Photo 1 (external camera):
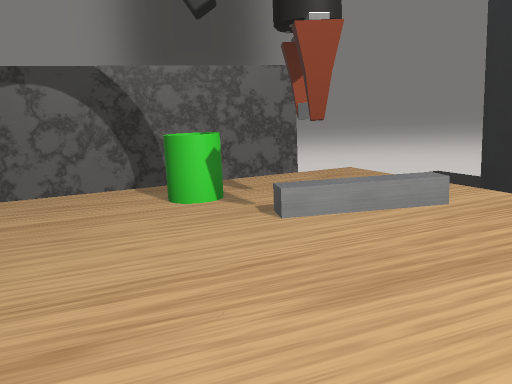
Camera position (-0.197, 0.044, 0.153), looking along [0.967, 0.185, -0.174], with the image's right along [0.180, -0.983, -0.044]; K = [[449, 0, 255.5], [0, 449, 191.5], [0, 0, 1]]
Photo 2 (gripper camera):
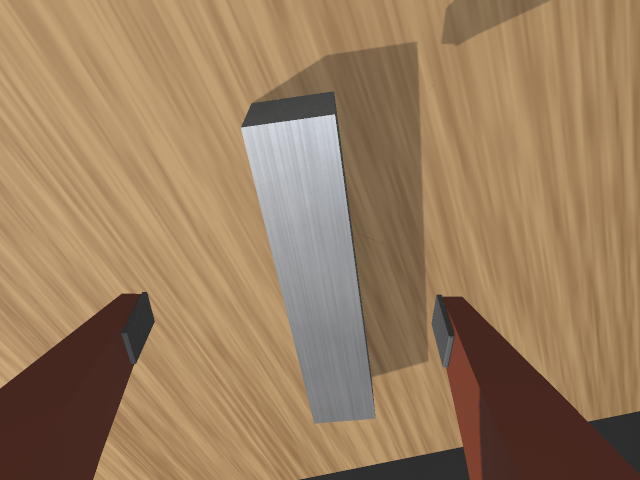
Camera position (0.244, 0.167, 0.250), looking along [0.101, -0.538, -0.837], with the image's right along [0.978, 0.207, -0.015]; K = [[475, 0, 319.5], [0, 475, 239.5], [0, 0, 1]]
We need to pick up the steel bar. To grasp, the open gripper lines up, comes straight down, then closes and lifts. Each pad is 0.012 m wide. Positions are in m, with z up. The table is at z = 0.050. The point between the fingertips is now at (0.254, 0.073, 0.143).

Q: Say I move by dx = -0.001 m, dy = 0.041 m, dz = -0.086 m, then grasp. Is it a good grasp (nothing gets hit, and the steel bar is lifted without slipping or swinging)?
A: No

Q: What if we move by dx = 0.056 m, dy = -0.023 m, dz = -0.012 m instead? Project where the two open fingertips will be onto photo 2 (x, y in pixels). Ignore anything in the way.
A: (318, 358) and (554, 361)

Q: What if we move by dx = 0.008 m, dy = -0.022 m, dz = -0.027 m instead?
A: (194, 305) and (420, 307)

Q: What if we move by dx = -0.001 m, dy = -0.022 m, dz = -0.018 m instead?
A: (163, 318) and (399, 320)

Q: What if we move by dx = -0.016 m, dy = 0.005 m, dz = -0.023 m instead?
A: (126, 240) and (380, 241)

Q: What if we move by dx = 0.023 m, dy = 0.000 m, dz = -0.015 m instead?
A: (236, 288) and (492, 290)

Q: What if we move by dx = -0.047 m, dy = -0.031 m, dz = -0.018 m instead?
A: (32, 314) and (268, 316)

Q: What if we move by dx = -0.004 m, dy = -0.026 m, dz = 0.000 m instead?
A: (137, 363) and (394, 365)
